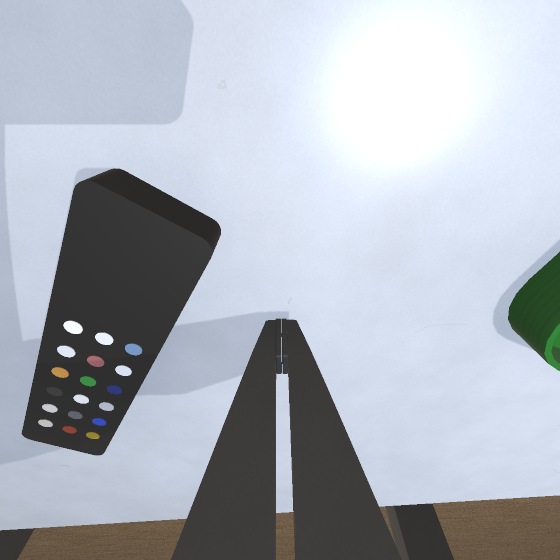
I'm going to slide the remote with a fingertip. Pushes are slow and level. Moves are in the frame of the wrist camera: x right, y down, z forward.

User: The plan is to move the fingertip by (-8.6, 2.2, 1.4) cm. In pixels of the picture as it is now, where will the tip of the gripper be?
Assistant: (114, 366)

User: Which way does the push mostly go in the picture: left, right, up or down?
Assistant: left

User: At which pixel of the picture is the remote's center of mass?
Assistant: (104, 351)

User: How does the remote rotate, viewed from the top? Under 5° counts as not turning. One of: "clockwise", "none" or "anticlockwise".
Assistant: clockwise
